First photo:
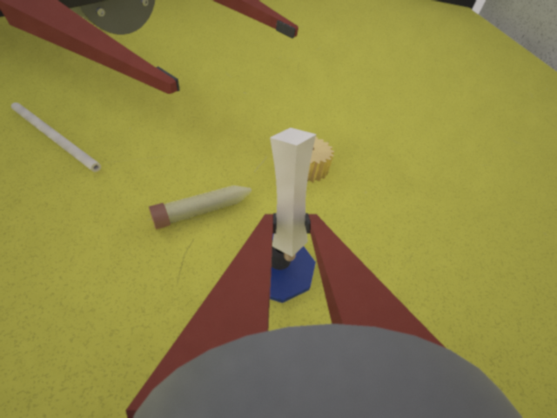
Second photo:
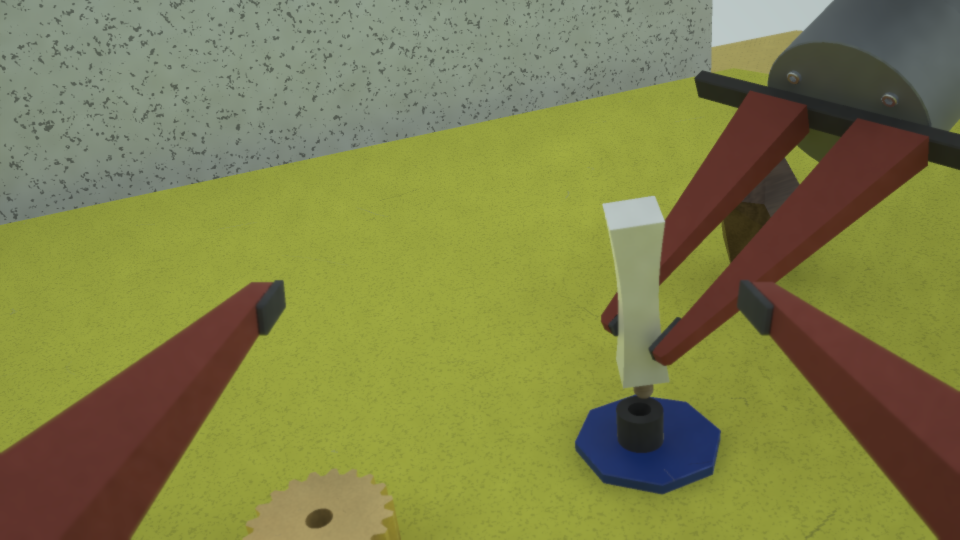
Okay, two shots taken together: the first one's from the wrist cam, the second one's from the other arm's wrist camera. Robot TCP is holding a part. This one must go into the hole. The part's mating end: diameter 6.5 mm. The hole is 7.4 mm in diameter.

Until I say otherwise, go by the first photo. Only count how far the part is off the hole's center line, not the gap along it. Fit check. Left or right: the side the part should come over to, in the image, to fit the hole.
Left
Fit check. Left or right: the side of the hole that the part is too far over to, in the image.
Right
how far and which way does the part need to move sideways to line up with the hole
5.9 mm left
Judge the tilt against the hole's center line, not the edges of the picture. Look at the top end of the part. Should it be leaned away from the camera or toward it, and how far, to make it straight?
Toward the camera, 8 degrees
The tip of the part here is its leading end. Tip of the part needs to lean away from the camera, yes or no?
Yes
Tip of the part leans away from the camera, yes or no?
No
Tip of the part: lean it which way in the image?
Left
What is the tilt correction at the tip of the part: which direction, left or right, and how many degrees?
Left, 9°
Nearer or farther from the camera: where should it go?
farther
